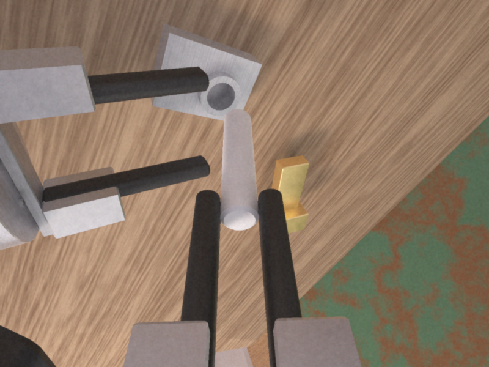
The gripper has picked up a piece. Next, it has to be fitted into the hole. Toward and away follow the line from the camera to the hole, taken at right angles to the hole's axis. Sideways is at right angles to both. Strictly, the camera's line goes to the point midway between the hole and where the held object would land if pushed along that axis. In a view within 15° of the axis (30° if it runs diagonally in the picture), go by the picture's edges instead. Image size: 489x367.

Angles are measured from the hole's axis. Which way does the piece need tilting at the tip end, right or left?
Left
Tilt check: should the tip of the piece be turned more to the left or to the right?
left
